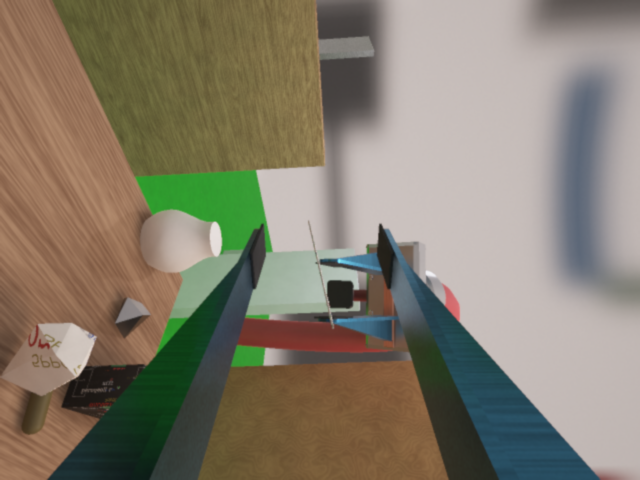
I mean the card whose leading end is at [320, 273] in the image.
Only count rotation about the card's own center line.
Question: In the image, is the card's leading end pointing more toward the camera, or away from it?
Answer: Toward
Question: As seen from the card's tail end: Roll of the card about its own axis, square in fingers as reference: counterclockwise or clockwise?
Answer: Clockwise
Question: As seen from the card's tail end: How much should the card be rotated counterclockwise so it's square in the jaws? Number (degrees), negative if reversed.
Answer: 14
